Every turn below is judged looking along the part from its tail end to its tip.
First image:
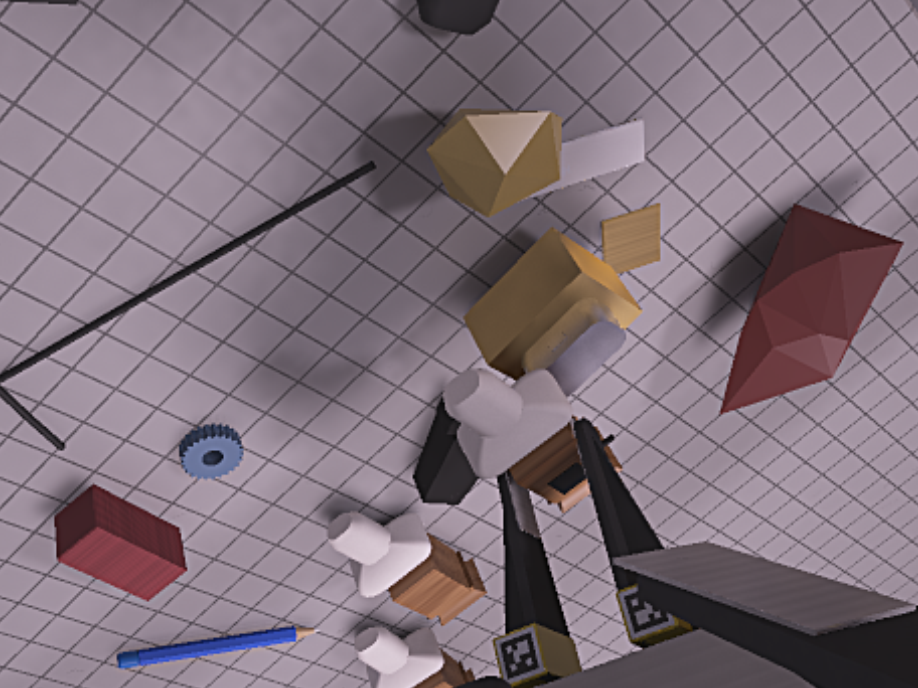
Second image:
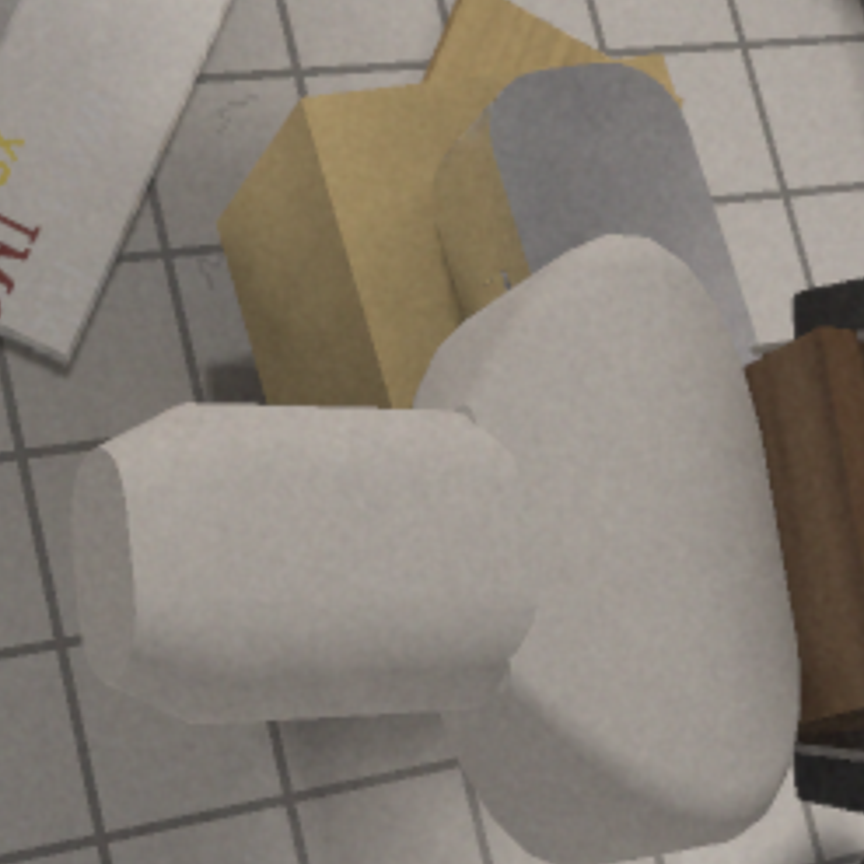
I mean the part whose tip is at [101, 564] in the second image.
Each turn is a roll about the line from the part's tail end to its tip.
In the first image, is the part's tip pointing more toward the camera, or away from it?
Toward
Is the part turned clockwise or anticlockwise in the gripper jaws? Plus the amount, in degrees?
14 degrees clockwise
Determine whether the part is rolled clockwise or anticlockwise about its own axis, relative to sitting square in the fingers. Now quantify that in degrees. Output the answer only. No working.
14 degrees clockwise
